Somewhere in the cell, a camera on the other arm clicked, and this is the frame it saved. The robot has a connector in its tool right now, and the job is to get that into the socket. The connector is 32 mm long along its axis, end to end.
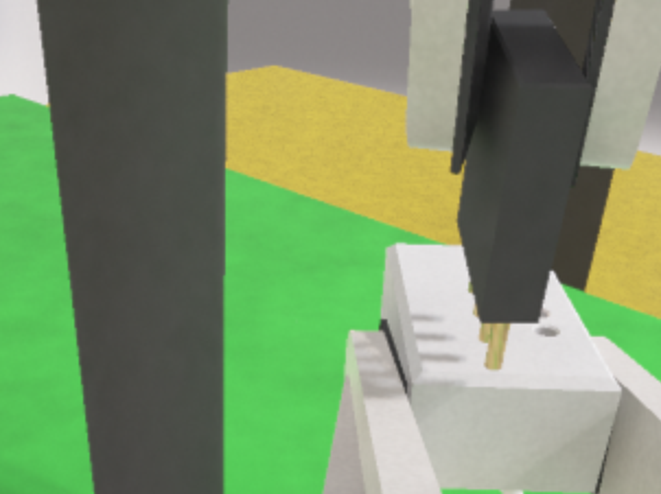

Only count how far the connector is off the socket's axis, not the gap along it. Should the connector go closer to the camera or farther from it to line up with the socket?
Farther
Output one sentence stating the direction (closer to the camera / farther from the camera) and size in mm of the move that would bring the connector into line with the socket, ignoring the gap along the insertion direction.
Move it 16 mm farther from the camera.
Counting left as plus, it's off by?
5 mm
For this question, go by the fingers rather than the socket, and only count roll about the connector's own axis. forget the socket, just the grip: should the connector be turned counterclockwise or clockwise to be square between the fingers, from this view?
clockwise
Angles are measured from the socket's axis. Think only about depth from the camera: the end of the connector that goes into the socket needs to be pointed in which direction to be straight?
Toward the camera
